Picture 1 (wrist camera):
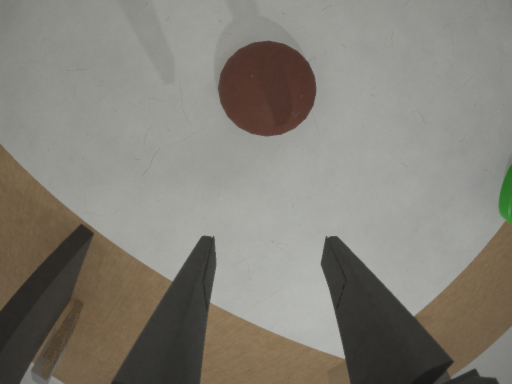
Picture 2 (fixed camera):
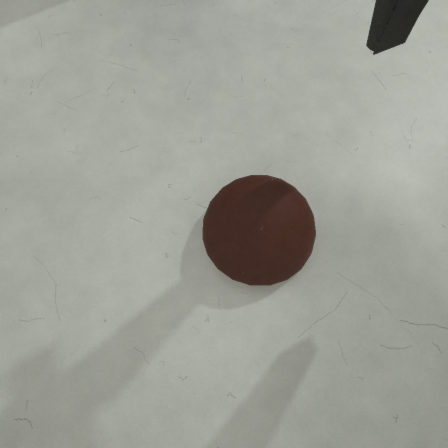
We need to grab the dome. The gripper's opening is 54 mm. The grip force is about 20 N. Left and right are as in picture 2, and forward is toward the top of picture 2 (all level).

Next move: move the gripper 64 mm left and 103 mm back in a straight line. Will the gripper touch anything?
No.
